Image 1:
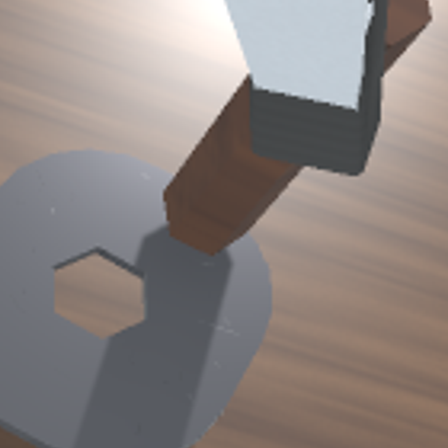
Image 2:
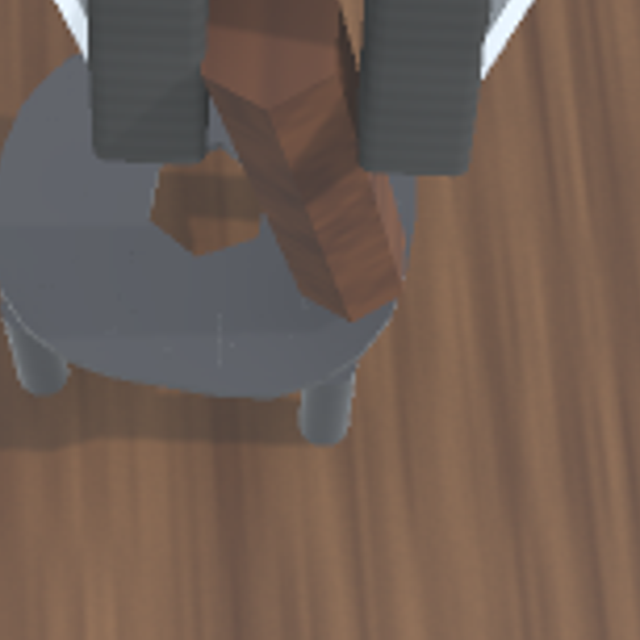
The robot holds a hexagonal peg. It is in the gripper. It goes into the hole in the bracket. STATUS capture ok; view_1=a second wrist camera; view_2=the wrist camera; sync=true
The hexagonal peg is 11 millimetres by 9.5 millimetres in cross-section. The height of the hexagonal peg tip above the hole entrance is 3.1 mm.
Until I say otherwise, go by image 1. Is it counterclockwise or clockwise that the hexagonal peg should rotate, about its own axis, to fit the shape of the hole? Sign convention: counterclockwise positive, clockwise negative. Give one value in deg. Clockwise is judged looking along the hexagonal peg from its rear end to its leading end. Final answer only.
-8
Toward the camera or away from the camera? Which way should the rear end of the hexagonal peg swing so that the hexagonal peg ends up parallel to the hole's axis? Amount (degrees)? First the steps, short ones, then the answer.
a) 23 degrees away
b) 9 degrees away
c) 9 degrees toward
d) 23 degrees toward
Leading end at (204,213)
10 mm back along its center line: (231,179)
If it were straight, that would be at (227,166)
The difference has a component of 10.3 px toward the camera
At about 6.96 px/mm, that's 10.3 / 6.96 = 1.5 mm
Its rear end leans asin(1.5 / 10) = 9° that way, so its leading end points away from the camera
=> b
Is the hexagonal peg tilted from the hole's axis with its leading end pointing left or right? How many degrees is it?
6 degrees left
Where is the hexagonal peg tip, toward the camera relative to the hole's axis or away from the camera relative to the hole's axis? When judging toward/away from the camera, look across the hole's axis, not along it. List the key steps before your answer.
Image 1: leading end at (204,213), hole at (100,292)
Image 2: leading end at (353,265), hole at (208,198)
Let g be the gap along the axis, d the offset away from image 1's camera, and s the offset to the right in image 1
s ≈ 7.1 mm
In image 1 it looks 13.2 mm out along the axis: 0.54 g + 0.84 d - 0.03 s = 13.2
In image 2 it looks 13.1 mm across the axis (right is positive): 0.99 d - 0.1 s = 13.1
Solving: g = 3.1 mm, d = 13.9 mm
=> Away
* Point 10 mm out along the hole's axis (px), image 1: (119,246)
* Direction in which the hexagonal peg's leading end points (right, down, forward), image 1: [-0.40, 0.35, 0.85]
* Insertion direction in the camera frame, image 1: [-0.35, 0.52, 0.78]
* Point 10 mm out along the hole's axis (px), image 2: (207,153)
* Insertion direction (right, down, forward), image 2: [-0.06, 0.34, 0.94]
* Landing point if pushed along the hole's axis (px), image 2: (351,278)
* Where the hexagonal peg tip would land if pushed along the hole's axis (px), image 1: (198,227)
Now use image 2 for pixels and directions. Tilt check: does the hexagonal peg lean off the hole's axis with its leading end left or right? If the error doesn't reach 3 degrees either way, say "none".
Right
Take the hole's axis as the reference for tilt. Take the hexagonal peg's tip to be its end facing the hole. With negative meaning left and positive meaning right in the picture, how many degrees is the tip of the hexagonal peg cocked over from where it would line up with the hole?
9°
